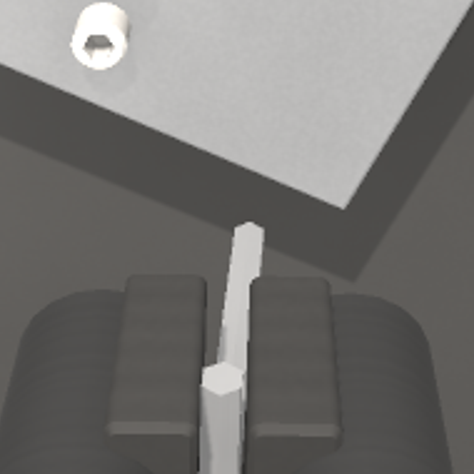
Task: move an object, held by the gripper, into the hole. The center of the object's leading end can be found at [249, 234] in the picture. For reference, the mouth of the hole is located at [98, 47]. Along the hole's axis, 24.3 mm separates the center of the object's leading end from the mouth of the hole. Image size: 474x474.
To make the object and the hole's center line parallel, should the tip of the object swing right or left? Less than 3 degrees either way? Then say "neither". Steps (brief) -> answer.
Tip at [249, 234]
20 mm back along its center line: [231, 389]
If it were straight, that would be at [247, 395]
The difference has a component of 17.3 px left
At about 12.27 px/mm, that's 17.3 / 12.27 = 1.4 mm
Its back end leans asin(1.4 / 20) = 4° that way, so its tip points right
Answer: left
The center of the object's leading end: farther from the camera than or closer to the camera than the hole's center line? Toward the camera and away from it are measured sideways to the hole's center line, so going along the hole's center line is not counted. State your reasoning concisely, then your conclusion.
Tip at [249, 234], hole at [98, 47]
Gap along the axis ≈ 24.3 mm
Pushed straight in, it lands at [250, 98]
Its miss has a component of 34.4 px farther from the camera
Scale that way ≈ 7.62 px/mm
Offset = 34.4 / 7.62 = 4.5 mm
Answer: farther
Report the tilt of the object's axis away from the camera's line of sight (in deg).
36 degrees
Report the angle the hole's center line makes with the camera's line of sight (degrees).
30 degrees
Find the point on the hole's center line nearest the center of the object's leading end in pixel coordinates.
[65, 176]
